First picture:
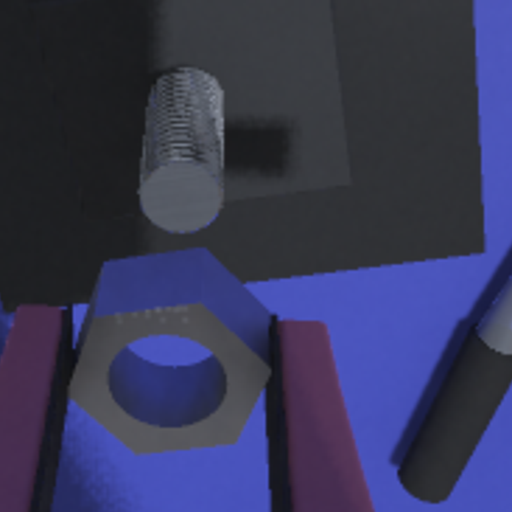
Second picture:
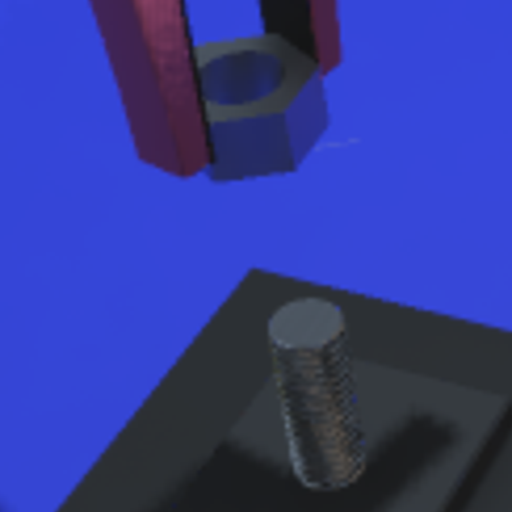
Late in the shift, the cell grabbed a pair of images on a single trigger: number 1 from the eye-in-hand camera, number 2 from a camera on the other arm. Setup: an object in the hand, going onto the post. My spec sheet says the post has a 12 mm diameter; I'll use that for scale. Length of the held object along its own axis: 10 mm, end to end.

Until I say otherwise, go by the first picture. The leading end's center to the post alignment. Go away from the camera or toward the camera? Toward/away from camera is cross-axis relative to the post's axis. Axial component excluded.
away

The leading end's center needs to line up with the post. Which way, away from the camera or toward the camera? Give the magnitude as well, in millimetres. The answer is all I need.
away, 4 mm

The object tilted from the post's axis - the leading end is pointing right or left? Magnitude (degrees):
right, 1°
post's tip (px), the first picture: (180, 199)
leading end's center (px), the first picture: (172, 322)
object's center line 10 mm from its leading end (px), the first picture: (167, 381)
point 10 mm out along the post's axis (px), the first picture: (179, 240)
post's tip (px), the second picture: (305, 322)
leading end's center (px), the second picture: (251, 137)
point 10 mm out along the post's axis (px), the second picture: (297, 270)
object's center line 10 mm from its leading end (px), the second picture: (239, 78)
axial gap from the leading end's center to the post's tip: 33 mm
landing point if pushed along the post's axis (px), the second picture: (283, 313)
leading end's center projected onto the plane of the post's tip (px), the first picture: (179, 173)
